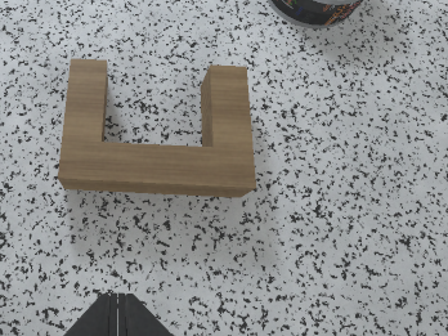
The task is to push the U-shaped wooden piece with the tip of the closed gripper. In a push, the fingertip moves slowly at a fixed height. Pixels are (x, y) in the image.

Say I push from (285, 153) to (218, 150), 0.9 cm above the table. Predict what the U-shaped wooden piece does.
It slides along with almost no turn.
